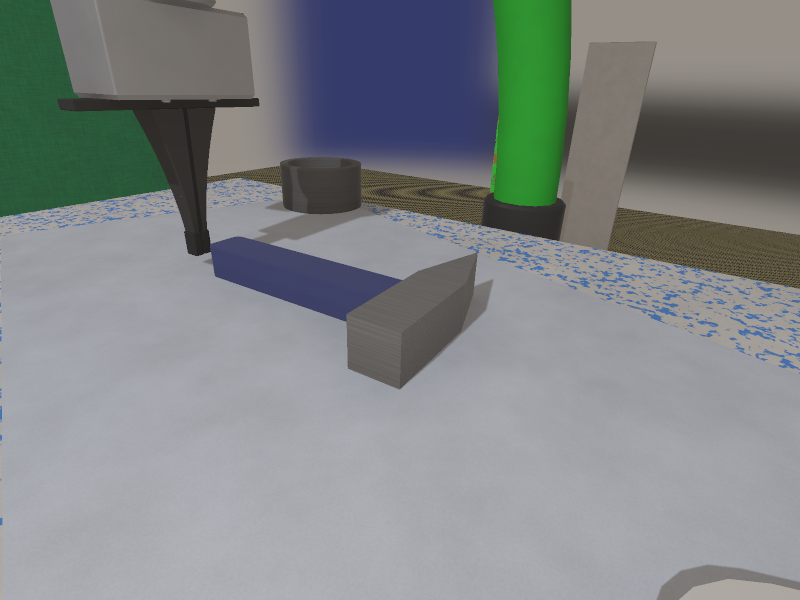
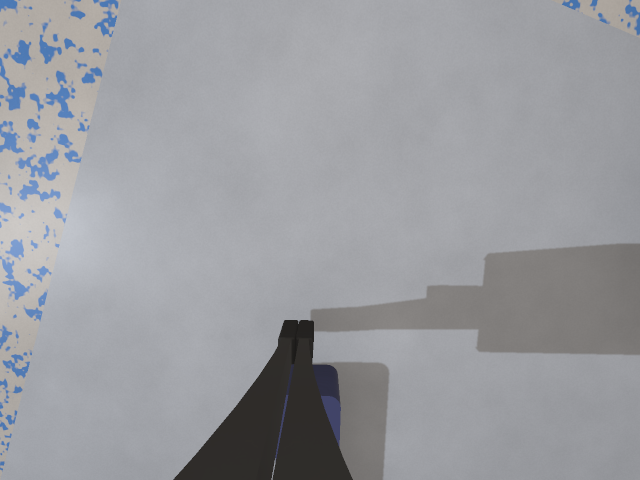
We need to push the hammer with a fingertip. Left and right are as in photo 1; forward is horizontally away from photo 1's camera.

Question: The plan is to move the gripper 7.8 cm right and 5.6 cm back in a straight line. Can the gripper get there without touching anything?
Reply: No.
